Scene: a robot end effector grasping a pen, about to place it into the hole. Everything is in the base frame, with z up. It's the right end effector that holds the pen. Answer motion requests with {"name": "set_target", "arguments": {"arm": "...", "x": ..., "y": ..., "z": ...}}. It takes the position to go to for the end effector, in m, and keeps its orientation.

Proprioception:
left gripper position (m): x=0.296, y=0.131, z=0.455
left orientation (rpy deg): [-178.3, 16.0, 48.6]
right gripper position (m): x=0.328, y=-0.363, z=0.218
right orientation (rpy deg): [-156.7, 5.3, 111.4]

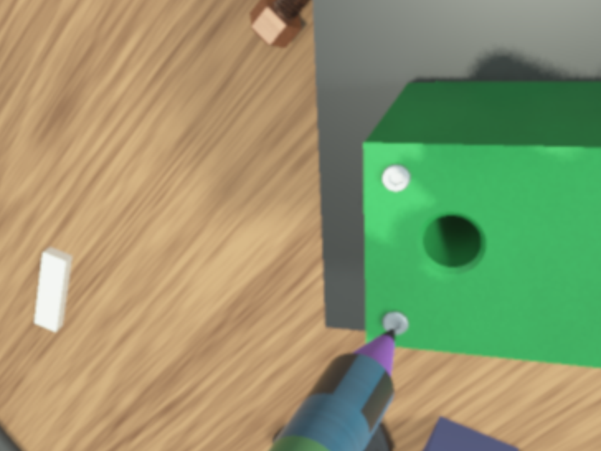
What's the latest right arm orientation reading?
[-156.7, 5.3, 111.4]
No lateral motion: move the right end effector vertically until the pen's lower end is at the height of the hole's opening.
{"name": "set_target", "arguments": {"arm": "right", "x": 0.328, "y": -0.363, "z": 0.183}}
